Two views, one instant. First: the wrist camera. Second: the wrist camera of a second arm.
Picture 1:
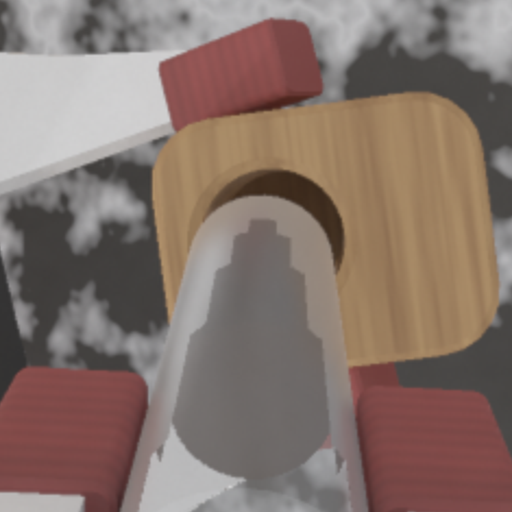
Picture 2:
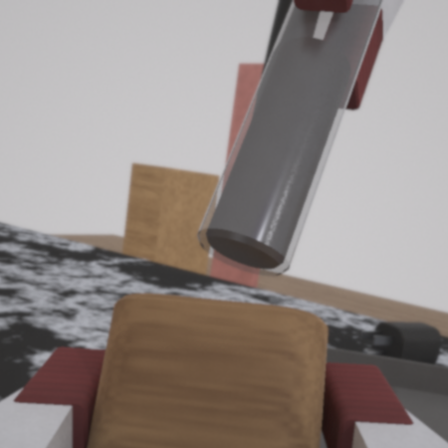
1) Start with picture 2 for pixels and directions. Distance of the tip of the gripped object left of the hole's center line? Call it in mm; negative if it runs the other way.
-1.7
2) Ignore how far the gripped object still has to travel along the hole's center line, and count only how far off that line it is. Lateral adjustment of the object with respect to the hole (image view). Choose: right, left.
Left
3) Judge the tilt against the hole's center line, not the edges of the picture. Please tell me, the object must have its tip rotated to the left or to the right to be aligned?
To the right.
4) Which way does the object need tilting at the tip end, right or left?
Right
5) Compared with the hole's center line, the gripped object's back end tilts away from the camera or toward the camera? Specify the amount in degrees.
1° toward
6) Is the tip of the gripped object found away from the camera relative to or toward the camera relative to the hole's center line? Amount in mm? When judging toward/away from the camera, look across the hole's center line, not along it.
1.1 mm toward
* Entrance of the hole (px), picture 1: [271, 241]
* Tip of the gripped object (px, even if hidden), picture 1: [261, 263]
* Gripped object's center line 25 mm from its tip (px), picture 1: [256, 338]
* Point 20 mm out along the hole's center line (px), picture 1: [262, 250]
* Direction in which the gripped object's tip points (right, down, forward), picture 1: [-0.02, -0.25, 0.97]
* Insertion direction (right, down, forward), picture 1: [0.03, -0.02, 1.00]
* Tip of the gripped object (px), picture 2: [241, 257]
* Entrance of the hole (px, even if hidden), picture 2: [222, 319]
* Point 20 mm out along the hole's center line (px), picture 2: [237, 207]
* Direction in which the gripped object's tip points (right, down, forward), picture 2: [-0.35, 0.90, -0.27]
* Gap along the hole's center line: 10.6 mm
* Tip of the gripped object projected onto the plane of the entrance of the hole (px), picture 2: [233, 319]
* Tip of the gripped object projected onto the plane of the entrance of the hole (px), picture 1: [266, 257]
